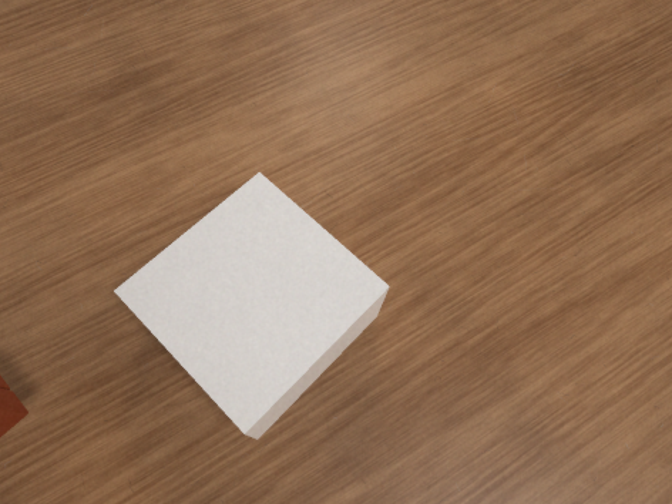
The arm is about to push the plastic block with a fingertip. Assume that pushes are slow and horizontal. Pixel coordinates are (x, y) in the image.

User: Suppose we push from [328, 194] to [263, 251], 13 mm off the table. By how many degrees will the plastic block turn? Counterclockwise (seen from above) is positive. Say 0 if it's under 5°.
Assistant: 6
